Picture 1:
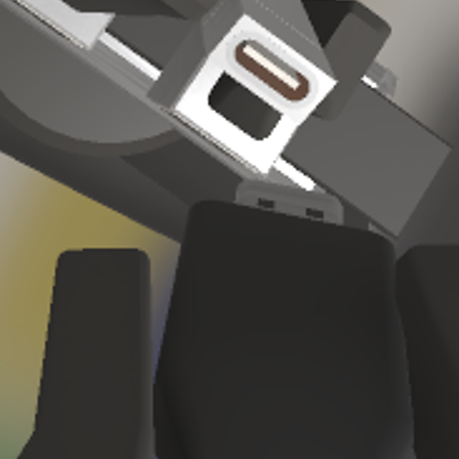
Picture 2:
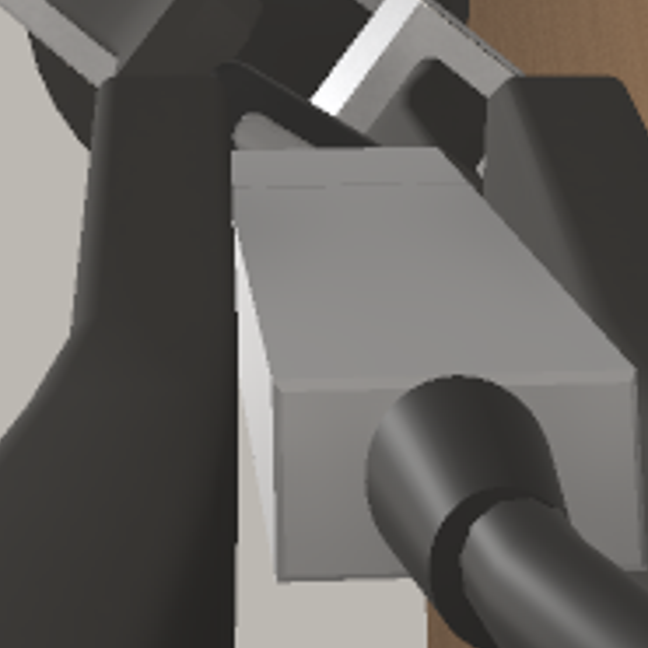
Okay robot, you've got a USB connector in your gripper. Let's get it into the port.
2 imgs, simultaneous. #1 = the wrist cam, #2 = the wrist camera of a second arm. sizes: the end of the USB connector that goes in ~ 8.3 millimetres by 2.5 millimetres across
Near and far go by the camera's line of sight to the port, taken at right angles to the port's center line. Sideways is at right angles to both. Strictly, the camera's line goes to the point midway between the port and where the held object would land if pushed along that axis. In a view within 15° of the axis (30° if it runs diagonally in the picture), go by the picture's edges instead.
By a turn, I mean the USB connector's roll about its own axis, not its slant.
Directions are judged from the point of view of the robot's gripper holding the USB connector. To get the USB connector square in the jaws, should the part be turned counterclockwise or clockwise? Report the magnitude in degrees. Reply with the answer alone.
8 deg counterclockwise

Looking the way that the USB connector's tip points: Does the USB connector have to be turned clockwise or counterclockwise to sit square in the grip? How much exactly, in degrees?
8 deg counterclockwise
